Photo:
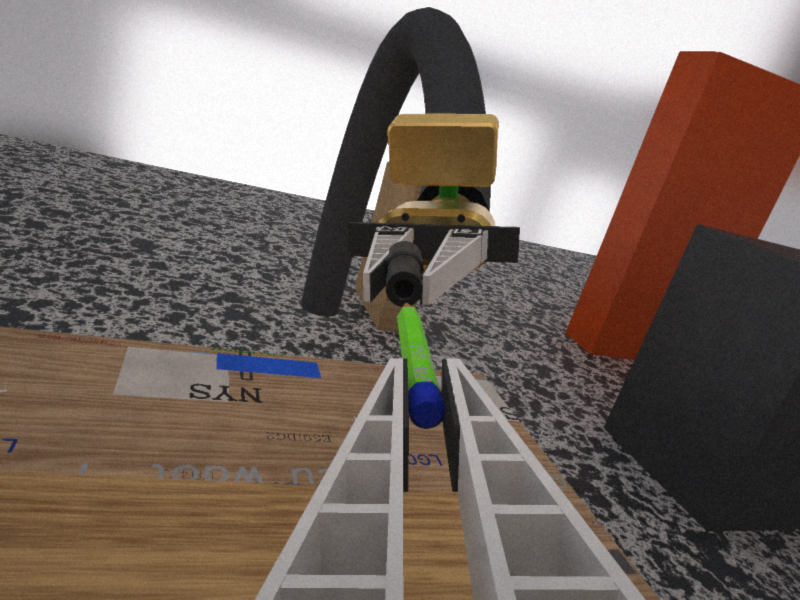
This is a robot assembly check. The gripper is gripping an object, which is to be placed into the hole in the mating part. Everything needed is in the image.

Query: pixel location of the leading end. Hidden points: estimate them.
(405, 303)
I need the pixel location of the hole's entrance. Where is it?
(404, 289)
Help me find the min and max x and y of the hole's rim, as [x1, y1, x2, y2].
[394, 279, 413, 298]
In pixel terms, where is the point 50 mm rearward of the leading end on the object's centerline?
(415, 350)
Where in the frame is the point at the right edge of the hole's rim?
(414, 289)
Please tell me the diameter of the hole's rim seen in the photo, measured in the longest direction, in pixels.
20 px
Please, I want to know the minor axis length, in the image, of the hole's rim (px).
19 px
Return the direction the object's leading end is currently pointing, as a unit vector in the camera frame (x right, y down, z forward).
[-0.04, -0.24, 0.97]
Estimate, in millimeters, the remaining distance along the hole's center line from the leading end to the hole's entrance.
Hard to tell when looking along the axis: roughly 19 to 42 mm. A look from the side would help.
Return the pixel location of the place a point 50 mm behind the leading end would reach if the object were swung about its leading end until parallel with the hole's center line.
(406, 356)
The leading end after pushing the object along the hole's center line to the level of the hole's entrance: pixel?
(405, 285)
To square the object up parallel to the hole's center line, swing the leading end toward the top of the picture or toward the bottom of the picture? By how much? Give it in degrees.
up, 2°
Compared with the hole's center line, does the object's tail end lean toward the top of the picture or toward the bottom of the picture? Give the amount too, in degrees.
up, 2°
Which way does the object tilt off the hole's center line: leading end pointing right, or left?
left
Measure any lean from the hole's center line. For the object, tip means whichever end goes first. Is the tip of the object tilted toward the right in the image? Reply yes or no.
no
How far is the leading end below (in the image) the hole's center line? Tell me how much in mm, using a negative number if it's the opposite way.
-1.8
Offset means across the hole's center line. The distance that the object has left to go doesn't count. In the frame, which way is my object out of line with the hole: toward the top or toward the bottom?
top
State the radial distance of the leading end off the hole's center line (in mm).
1.9 mm
